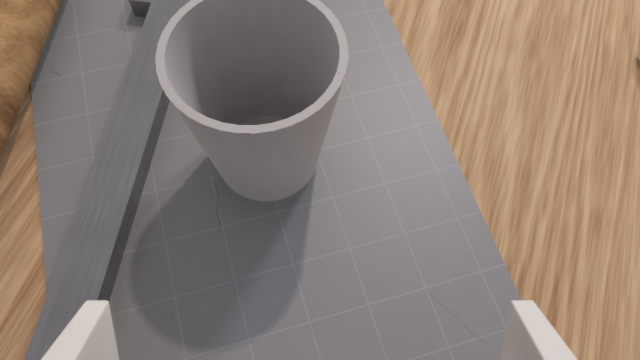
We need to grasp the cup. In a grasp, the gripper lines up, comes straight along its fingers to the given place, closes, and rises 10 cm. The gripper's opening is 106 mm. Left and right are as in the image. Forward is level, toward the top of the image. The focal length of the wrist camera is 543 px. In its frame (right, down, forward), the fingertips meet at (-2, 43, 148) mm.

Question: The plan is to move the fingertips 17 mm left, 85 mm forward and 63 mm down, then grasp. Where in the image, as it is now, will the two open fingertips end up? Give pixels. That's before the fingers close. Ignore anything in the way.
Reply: (155, 167) and (393, 168)

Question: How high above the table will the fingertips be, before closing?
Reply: 41 mm

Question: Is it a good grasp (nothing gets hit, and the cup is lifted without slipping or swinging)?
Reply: No.

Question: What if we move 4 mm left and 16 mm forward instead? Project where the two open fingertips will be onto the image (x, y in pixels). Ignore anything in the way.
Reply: (108, 279) and (480, 279)

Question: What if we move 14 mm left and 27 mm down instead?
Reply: (96, 353) and (431, 352)
